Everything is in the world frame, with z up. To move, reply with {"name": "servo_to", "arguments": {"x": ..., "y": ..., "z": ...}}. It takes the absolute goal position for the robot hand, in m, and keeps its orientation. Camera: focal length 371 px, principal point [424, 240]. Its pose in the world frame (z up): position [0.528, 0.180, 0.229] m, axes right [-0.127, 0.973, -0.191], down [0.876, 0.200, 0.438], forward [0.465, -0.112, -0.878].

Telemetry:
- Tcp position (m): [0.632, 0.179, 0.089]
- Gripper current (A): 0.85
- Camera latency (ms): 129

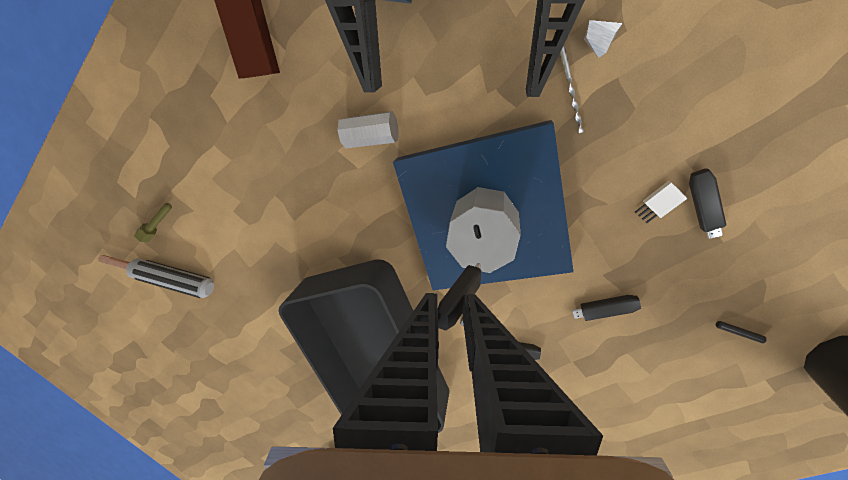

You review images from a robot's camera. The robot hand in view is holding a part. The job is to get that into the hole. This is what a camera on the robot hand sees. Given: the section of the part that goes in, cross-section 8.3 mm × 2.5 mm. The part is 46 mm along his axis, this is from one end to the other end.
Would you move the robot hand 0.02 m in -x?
{"name": "servo_to", "arguments": {"x": 0.612, "y": 0.179, "z": 0.089}}
